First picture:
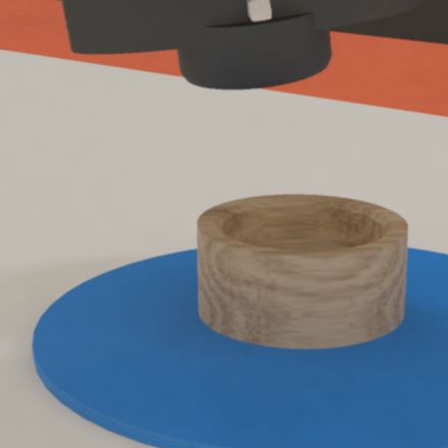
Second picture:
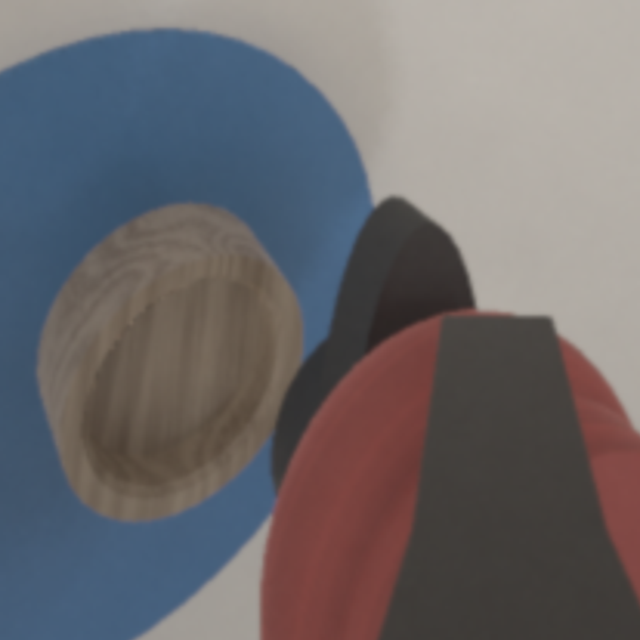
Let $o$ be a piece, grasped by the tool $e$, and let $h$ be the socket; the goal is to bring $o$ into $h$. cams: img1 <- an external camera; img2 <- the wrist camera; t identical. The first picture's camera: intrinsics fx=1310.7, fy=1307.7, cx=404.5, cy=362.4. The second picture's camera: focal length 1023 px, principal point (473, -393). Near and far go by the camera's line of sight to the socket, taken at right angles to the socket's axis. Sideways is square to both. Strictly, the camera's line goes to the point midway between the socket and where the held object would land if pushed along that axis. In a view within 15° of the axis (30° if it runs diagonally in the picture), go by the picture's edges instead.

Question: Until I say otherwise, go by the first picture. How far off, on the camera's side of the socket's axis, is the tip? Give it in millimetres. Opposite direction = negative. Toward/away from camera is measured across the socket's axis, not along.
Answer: -13.5
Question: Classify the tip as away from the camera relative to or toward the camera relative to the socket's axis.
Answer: away
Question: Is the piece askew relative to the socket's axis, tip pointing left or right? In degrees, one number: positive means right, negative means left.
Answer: 7
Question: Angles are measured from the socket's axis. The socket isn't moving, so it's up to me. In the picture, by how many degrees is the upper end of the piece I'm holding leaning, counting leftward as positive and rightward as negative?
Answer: 7°
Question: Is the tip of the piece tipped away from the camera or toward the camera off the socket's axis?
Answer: away
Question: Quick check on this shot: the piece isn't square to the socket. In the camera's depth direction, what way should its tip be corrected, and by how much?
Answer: Toward the camera, 5°
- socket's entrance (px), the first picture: (303, 222)
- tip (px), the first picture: (257, 68)
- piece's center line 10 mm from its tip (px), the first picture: (249, 7)
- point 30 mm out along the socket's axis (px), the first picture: (306, 36)
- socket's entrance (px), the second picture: (189, 384)
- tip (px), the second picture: (360, 419)
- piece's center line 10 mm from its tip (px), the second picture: (394, 462)
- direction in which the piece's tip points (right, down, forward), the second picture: [-0.51, 0.14, 0.85]
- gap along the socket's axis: 22.3 mm
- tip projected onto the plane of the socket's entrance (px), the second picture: (291, 319)
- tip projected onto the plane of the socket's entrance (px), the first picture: (257, 199)
